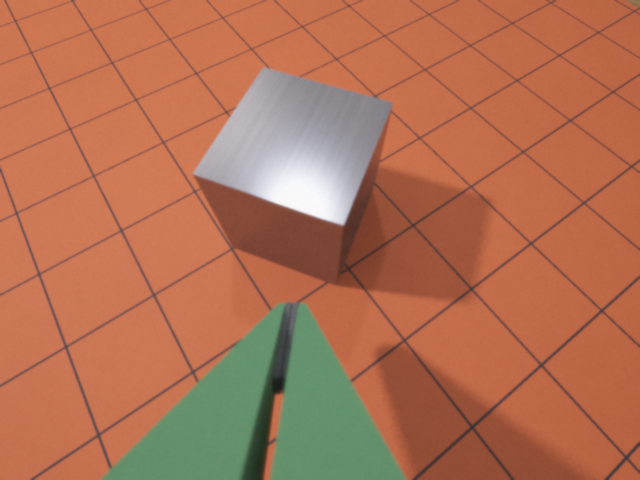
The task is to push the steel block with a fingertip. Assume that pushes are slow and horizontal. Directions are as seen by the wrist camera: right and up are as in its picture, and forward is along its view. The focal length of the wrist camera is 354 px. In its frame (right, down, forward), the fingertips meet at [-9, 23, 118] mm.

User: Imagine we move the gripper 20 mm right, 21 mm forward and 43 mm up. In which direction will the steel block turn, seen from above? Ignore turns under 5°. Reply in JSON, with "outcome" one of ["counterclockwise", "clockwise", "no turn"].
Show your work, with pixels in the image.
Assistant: The push goes from [292, 309] to [347, 188].
In the image, it goes mostly up.
The center of mass is at [302, 184]. Projected to the push's height, it's at [301, 171].
The push's line passes right of the center of mass.
Pushing up, right of the center of mass, turns it counterclockwise.
Answer: {"outcome": "counterclockwise"}
